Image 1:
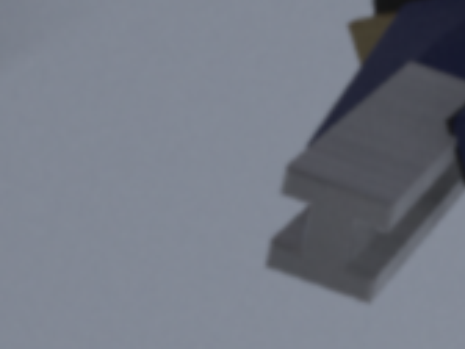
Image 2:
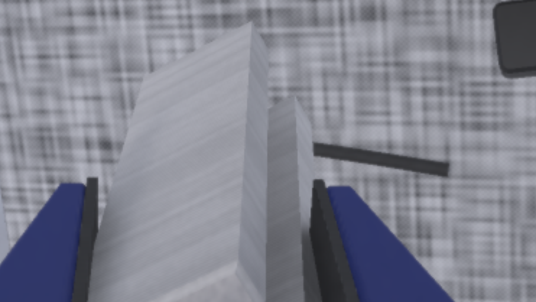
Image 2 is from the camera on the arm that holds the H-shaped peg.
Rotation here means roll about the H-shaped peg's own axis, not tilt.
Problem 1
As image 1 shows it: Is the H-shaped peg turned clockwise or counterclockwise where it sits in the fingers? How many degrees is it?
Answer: clockwise, 31°
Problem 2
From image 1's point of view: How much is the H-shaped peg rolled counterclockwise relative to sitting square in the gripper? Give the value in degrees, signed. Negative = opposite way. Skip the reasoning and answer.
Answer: -31
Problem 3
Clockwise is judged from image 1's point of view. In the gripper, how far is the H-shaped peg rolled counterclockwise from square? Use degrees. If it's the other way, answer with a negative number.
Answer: -31
